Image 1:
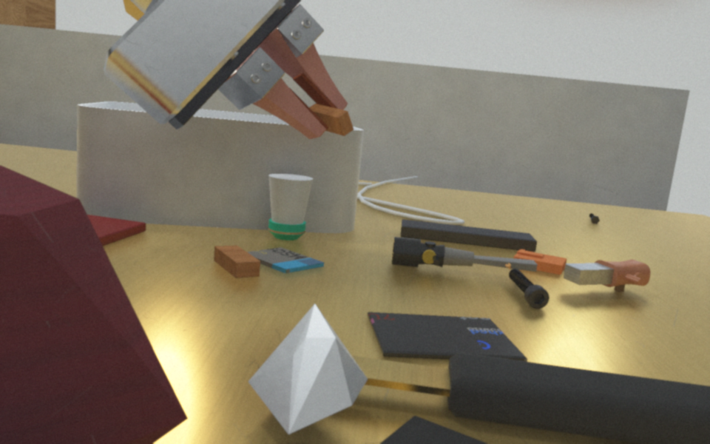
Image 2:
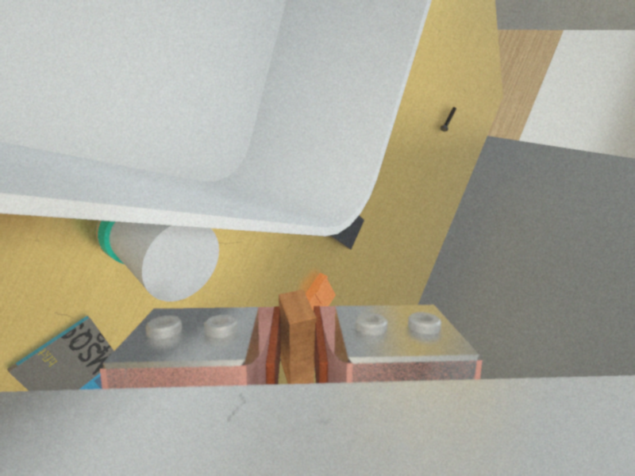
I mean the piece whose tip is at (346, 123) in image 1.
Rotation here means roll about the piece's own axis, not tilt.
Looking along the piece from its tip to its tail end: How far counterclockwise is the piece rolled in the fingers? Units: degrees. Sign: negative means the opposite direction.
-17
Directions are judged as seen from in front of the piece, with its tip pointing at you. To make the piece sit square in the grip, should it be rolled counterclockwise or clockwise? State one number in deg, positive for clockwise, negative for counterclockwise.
-17
